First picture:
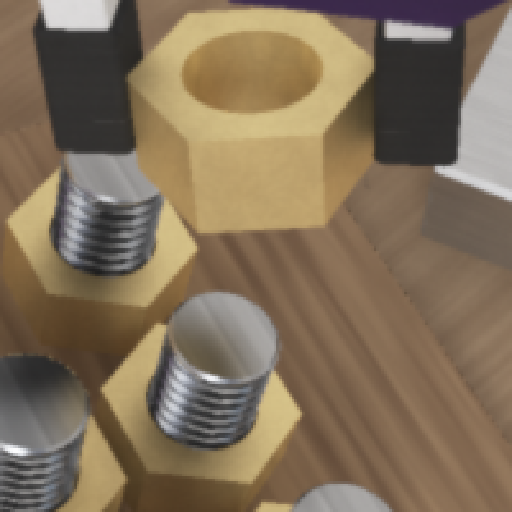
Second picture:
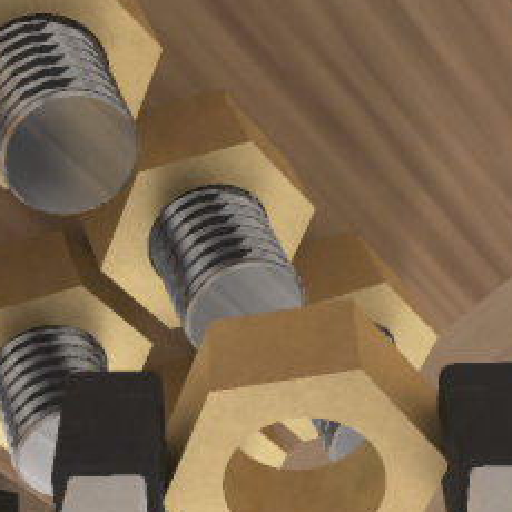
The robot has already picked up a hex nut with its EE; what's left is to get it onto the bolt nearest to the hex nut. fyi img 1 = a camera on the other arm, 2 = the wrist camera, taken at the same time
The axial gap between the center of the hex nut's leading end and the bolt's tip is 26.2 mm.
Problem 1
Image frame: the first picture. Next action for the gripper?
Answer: Swing the hex nut's rear end 17 degrees right and 5 degrees toward the camera, pivoting on its leading end. Shift the hex nut 0.27 cm right and 0.69 cm toward the camera. Then push it straight on.
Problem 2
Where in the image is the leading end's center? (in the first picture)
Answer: (258,163)
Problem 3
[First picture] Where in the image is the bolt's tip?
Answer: (224,335)
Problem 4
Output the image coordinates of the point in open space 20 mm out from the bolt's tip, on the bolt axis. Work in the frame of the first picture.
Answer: (255,242)
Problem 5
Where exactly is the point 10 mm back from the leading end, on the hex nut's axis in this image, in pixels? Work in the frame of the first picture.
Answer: (253,96)
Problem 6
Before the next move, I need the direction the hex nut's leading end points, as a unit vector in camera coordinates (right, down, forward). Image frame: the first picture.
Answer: [0.03, 0.67, 0.74]
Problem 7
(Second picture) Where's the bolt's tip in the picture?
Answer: (246,314)
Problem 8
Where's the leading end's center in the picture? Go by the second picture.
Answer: (299,408)
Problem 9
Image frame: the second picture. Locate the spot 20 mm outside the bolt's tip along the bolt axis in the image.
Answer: (297,418)
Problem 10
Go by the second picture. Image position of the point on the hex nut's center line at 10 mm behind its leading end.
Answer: (303,463)
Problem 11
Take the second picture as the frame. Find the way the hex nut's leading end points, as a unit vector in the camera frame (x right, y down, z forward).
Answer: [-0.03, -0.61, 0.79]
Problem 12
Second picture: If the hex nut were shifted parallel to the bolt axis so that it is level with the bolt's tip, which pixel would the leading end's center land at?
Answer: (230,270)
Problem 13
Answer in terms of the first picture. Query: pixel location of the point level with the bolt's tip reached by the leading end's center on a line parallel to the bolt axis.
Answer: (218,291)
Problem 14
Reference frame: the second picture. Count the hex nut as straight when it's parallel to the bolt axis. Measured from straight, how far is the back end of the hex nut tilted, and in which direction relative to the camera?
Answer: 12°, toward the camera
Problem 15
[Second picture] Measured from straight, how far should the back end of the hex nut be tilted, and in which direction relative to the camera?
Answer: 12°, away from the camera
